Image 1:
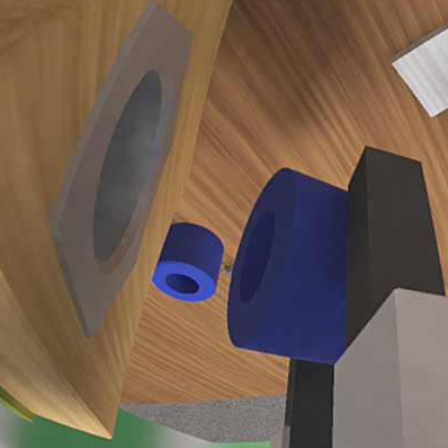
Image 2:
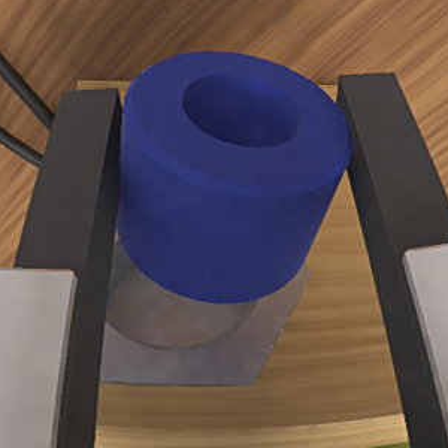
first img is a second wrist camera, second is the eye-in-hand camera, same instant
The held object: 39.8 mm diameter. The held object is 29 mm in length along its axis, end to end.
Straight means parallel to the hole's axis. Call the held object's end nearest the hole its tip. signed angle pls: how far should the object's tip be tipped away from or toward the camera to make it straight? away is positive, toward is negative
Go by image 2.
+3°

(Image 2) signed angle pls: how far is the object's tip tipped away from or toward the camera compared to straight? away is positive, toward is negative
-3°

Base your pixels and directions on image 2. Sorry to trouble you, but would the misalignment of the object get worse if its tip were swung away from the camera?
No

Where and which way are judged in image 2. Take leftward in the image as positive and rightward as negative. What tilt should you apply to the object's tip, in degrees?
-8°

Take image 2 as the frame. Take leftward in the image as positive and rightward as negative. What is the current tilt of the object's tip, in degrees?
8°

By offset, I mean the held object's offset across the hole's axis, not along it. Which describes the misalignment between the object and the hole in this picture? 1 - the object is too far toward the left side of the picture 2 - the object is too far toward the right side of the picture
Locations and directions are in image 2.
2

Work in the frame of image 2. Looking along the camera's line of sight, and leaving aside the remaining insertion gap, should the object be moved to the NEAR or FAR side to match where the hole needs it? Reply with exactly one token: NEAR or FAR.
FAR
